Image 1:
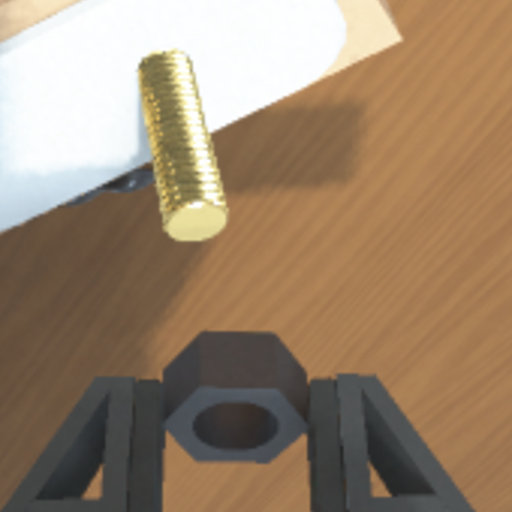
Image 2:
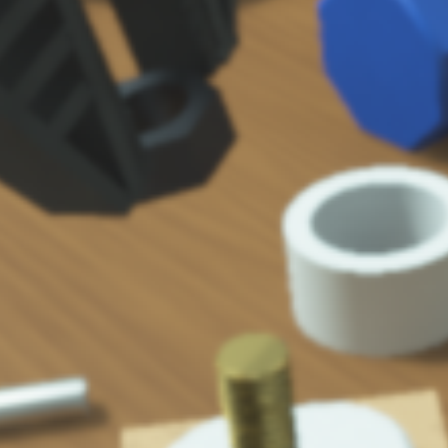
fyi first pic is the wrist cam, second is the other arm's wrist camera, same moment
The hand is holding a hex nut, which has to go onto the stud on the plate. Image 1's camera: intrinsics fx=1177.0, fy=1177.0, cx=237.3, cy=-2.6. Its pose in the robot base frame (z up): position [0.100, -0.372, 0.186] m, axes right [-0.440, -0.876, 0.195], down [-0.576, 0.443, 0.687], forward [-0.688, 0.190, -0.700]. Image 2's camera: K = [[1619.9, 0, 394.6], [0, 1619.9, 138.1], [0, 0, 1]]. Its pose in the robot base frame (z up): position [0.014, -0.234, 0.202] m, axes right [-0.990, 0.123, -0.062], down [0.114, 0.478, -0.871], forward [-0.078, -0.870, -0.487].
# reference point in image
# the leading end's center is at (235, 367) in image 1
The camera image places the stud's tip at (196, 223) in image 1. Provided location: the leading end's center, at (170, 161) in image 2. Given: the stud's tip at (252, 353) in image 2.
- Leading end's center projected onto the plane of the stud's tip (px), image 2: (197, 342)
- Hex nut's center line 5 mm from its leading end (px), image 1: (235, 425)
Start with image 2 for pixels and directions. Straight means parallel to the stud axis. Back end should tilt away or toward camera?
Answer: away
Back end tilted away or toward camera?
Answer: toward
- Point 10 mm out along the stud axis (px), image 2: (238, 248)
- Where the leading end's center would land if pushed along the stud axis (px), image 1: (197, 190)
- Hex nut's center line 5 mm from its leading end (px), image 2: (148, 109)
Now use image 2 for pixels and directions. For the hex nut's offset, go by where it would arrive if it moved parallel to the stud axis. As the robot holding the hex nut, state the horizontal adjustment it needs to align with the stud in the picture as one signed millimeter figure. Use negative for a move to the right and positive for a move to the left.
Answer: -4 mm
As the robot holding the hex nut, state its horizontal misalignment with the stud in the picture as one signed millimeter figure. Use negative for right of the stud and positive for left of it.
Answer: +4 mm
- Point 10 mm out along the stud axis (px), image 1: (217, 321)
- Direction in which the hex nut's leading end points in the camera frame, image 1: [-0.01, -0.61, 0.79]
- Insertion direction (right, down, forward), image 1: [-0.20, -0.69, 0.70]
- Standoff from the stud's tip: 17 mm
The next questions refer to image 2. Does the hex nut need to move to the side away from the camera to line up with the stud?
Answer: No
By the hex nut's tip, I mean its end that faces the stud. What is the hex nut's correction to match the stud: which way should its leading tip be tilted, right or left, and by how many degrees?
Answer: Left, 11 degrees
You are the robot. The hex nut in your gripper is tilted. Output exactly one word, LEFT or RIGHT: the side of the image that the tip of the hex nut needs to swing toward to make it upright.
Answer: LEFT
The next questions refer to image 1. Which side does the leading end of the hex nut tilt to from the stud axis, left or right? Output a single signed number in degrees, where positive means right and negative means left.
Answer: 10
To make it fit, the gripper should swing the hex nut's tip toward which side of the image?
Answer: Left
